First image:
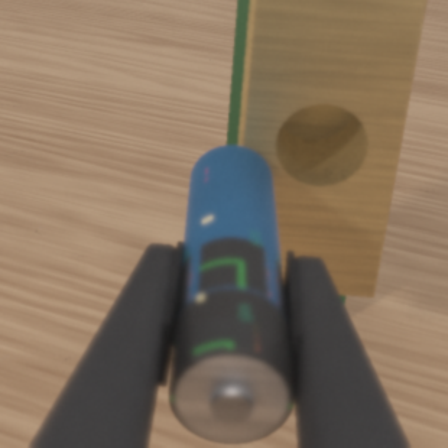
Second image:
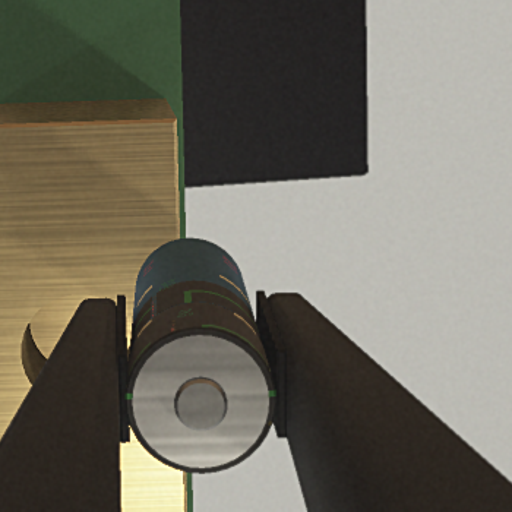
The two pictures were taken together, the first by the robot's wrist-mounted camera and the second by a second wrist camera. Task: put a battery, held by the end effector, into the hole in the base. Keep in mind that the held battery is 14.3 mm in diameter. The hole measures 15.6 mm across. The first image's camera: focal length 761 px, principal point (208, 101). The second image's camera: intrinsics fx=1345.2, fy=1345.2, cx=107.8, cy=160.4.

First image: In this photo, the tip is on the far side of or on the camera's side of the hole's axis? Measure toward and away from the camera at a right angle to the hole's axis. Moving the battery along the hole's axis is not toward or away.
Far side

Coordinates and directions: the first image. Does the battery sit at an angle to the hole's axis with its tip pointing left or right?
Left

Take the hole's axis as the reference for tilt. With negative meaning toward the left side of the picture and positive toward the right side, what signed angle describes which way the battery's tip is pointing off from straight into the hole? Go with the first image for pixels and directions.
-2°

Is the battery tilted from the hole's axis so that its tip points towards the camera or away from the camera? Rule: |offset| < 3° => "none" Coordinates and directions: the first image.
none
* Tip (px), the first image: (231, 180)
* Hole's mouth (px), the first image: (321, 146)
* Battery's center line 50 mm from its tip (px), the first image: (231, 400)
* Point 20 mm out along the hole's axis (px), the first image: (331, 208)
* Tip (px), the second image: (189, 291)
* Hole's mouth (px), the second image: (79, 352)
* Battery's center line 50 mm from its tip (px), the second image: (200, 401)
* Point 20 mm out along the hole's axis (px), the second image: (75, 395)
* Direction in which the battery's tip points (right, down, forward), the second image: [0.04, -0.11, 0.99]
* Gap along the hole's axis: 0.4 mm
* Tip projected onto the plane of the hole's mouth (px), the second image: (189, 290)
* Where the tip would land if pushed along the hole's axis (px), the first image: (231, 179)

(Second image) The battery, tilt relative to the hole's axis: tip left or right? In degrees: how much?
Right, 2°
